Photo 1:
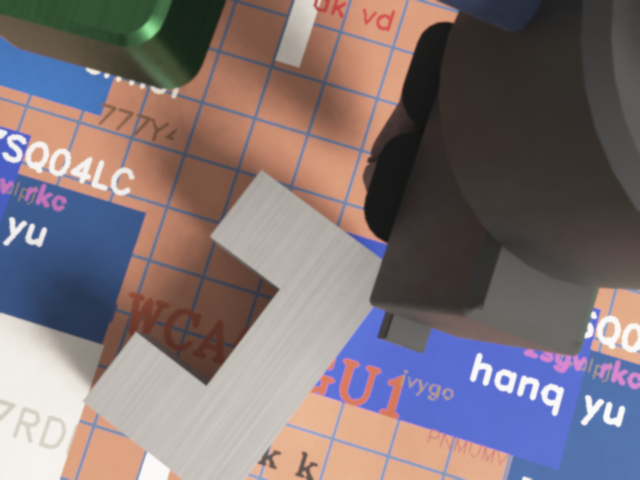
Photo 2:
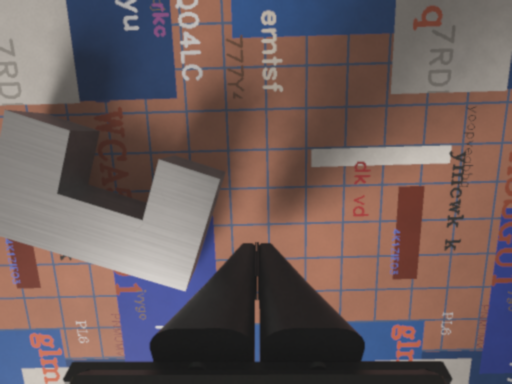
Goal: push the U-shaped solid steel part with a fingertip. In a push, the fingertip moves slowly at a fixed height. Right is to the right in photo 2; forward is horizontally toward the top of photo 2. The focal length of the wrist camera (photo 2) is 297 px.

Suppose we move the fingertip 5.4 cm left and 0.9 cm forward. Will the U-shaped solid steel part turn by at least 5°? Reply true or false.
true
